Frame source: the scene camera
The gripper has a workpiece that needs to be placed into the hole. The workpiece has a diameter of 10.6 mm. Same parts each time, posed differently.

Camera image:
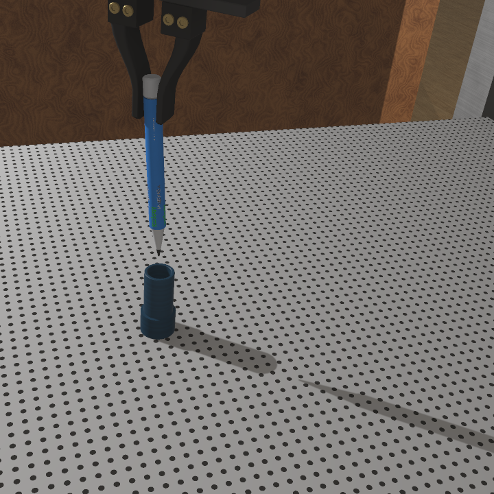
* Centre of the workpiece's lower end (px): [158, 255]
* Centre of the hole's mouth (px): [159, 271]
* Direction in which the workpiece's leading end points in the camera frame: [-0.03, 0.86, 0.51]

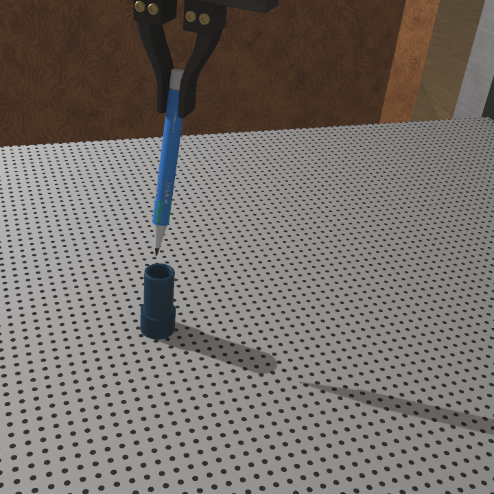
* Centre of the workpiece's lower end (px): [156, 255]
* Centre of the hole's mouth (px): [159, 271]
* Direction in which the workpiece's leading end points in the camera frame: [-0.16, 0.93, 0.33]

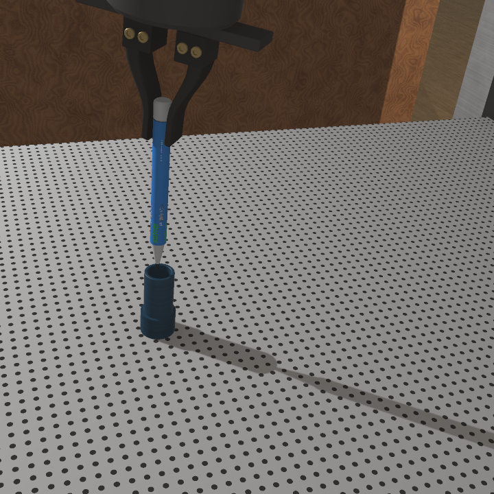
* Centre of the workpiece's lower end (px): [157, 269]
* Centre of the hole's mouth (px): [159, 271]
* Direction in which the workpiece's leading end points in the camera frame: [-0.09, 0.84, 0.54]

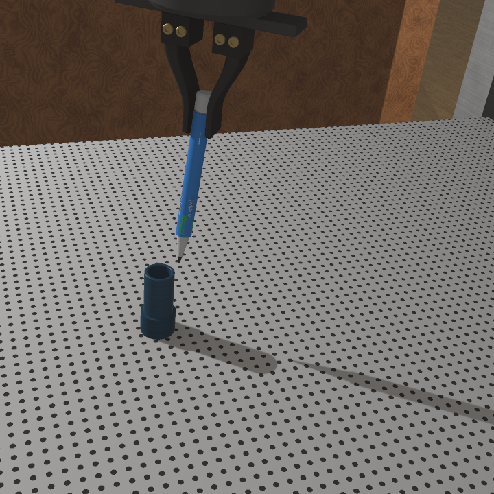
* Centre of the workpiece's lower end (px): [179, 262]
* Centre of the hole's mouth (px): [159, 271]
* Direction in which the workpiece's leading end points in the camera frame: [-0.18, 0.86, 0.48]

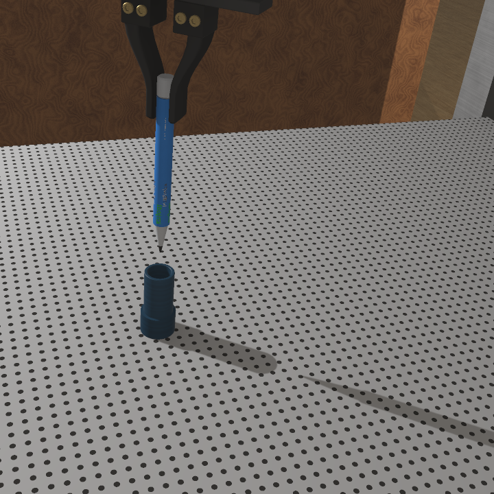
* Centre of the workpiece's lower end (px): [160, 252]
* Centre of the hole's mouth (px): [159, 271]
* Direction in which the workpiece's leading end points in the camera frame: [-0.09, 0.84, 0.54]
